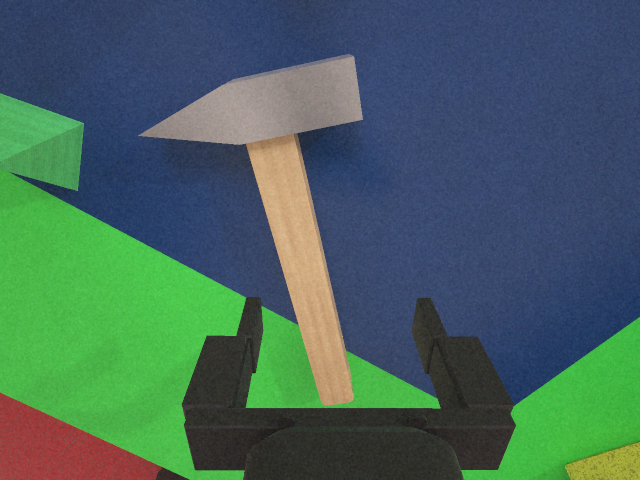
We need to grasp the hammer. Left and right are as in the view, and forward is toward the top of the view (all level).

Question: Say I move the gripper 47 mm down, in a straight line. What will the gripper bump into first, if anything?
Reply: Nothing
